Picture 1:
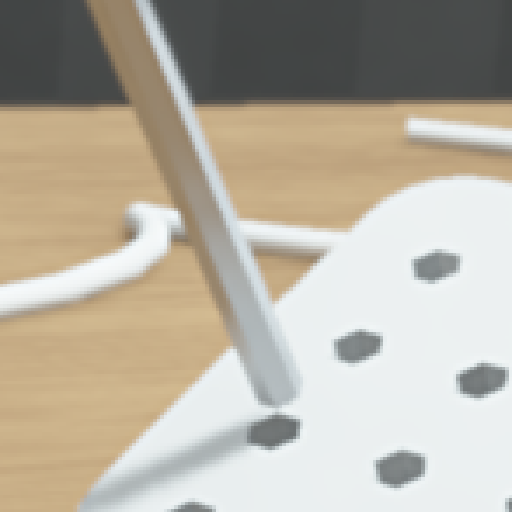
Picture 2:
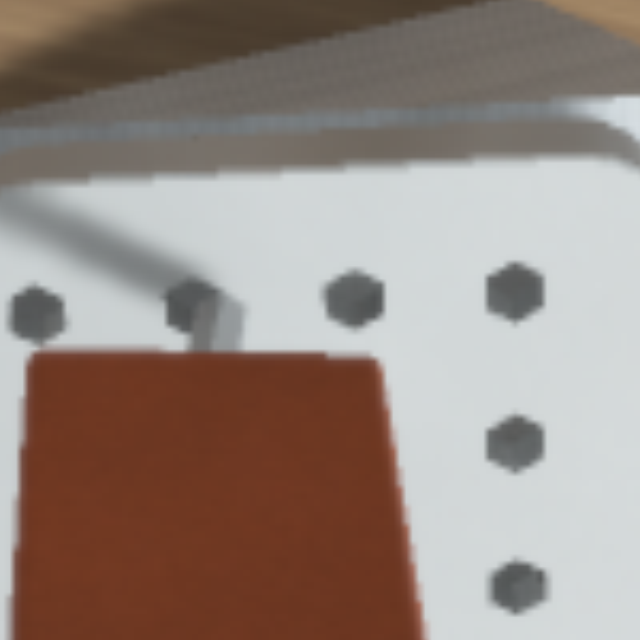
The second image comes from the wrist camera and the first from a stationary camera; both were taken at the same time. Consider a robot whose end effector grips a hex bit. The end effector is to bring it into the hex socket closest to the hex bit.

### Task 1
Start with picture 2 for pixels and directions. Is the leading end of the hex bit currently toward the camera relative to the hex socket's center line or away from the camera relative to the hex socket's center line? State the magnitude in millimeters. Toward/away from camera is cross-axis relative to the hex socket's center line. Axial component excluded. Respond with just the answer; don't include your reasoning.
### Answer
0.3 mm toward

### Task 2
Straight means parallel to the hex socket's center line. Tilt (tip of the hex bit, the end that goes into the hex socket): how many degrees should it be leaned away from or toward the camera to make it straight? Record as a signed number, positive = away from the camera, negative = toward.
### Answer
-5°

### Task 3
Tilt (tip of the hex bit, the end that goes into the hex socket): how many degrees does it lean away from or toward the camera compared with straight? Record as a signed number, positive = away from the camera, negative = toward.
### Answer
5°

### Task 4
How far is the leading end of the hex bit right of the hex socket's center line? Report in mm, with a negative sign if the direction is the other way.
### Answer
+1.9
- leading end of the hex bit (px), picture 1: (281, 395)
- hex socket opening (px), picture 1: (274, 431)
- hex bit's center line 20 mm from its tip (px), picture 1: (196, 189)
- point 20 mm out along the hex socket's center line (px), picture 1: (216, 223)
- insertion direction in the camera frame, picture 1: [0.23, 0.76, 0.61]
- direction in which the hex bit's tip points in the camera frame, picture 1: [0.33, 0.74, 0.58]
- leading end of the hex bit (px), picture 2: (221, 316)
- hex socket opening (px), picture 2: (194, 307)
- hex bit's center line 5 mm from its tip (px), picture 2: (217, 340)
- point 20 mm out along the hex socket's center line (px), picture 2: (189, 434)
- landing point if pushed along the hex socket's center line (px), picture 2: (222, 304)
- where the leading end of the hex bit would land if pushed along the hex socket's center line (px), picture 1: (287, 416)

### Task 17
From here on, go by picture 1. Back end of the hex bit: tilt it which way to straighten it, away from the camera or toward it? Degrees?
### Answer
Toward the camera, 2°

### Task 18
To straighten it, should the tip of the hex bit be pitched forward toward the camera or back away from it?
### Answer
The tip should be pitched back away from the camera.
